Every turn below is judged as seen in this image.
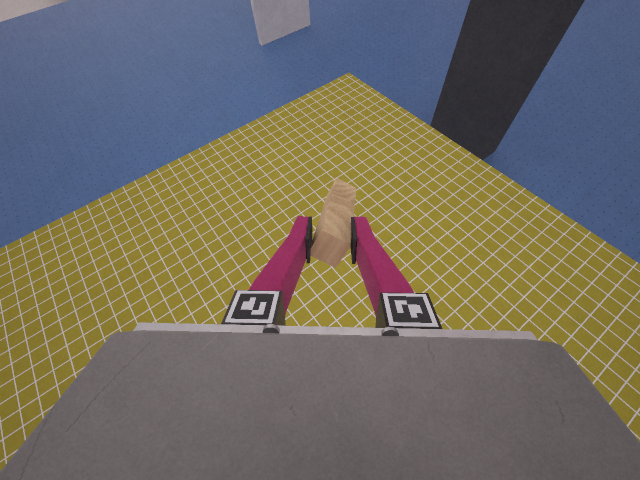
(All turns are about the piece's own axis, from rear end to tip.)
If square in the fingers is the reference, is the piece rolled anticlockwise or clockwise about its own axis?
Clockwise
